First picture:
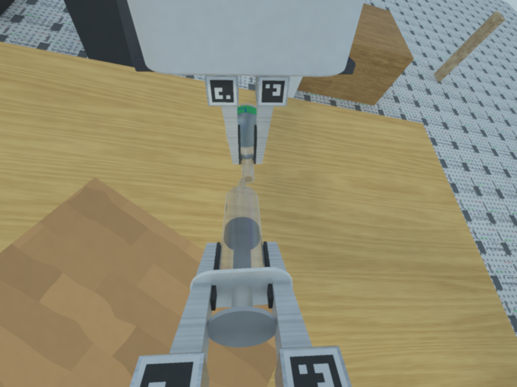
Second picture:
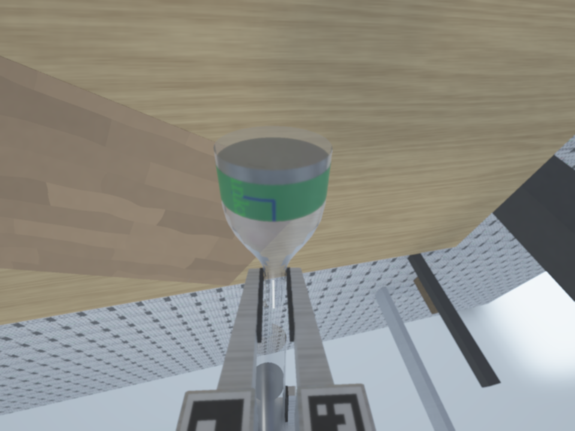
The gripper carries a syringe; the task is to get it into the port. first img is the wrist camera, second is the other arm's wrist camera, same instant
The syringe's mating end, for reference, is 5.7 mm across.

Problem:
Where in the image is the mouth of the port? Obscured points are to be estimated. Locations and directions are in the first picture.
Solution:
[248, 179]
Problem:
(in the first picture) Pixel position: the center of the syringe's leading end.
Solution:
[241, 181]
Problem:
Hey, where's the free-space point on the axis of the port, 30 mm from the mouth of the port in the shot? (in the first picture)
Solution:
[249, 214]
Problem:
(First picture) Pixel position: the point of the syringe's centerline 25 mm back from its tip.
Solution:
[242, 203]
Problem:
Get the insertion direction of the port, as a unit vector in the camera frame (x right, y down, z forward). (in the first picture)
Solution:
[-0.06, -0.75, 0.66]
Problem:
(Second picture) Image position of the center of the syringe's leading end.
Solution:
[266, 303]
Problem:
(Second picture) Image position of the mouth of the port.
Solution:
[275, 299]
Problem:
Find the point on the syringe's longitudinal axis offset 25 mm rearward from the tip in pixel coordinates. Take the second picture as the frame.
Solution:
[266, 344]
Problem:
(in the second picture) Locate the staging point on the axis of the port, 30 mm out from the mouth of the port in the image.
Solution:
[275, 334]
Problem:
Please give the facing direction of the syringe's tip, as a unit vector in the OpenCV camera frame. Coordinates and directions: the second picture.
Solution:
[0.02, -0.93, -0.36]
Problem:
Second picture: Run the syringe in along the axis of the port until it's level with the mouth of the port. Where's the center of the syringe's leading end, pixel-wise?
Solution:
[266, 300]
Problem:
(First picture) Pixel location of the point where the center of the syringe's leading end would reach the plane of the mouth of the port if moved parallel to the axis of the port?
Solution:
[241, 179]
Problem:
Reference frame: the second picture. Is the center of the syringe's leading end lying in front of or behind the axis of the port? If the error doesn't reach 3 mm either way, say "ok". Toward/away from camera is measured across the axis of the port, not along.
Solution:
ok
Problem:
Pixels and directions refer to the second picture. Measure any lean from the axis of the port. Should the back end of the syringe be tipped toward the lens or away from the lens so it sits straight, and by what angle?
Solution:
Away from the lens, 15°
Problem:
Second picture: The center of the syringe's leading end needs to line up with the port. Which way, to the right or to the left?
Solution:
Right
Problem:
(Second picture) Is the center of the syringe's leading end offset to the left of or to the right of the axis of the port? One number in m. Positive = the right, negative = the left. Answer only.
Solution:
-0.0043
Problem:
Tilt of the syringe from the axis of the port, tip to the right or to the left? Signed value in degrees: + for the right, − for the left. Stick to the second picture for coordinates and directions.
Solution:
+1
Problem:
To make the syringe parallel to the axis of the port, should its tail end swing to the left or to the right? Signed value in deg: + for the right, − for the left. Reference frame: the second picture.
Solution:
+1
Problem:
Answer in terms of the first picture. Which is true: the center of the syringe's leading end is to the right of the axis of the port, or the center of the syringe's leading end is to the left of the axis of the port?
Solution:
Left
